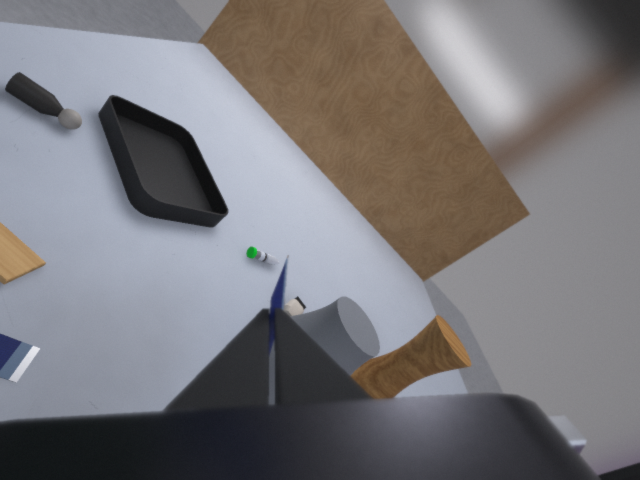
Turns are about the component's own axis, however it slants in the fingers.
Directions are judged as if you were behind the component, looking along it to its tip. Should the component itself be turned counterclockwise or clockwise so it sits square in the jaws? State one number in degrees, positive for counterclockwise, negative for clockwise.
4
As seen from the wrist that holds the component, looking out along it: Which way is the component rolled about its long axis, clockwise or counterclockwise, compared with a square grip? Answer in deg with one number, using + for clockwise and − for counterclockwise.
4
